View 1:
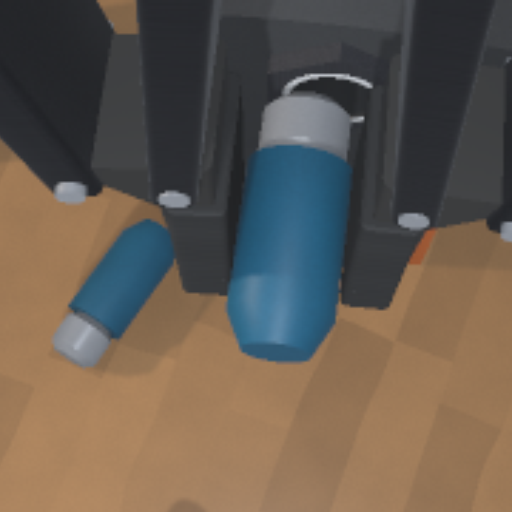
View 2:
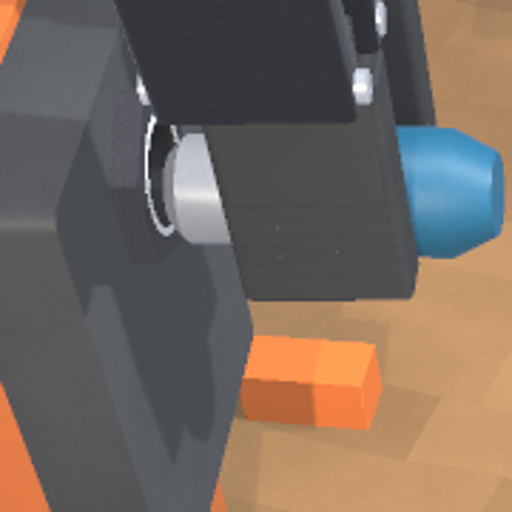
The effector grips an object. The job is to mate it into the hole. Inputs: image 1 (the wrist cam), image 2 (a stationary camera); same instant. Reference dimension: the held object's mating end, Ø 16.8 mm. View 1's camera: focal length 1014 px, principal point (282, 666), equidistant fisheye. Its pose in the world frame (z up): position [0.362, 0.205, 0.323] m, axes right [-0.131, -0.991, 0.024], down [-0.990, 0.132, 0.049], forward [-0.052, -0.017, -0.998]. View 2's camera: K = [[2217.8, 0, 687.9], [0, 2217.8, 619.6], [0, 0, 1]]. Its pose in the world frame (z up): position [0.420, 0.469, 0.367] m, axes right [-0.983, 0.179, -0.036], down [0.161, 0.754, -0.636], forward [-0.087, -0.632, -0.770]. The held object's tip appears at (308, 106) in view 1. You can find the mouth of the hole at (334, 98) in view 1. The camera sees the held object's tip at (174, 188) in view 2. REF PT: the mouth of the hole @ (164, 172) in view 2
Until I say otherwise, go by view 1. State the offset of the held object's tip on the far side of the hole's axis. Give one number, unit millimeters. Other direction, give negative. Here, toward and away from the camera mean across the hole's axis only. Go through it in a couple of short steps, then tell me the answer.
View 1: tip at (308, 106), hole at (334, 98)
View 2: tip at (174, 188), hole at (164, 172)
Let g be the gap along the axis, d the offset away from view 1's camera, and s the offset to the right in view 1
s ≈ -4.7 mm
In view 1 it looks 2.1 mm out along the axis: 0.87 g + 0.49 d + 0.01 s = 2.1
In view 2 it looks 2.5 mm across the axis (down is positive): 0.77 d - 0.64 s = 2.5
Solving: g = 2.8 mm, d = -0.7 mm
Answer: -0.7
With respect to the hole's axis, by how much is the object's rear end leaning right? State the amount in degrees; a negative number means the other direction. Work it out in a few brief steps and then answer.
Tip at (308, 106)
50 mm back along its center line: (276, 345)
If it were straight, that would be at (283, 346)
The difference has a component of 6.9 px left
At about 5.55 px/mm, that's 6.9 / 5.55 = 1.2 mm
Its rear end leans asin(1.2 / 50) = 1° that way, so its tip points right
Answer: -1
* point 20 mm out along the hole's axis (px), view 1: (325, 187)
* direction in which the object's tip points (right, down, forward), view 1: [0.12, -0.99, -0.04]
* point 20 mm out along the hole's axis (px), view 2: (288, 172)
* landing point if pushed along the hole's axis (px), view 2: (157, 188)
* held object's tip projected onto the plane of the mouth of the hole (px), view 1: (310, 94)
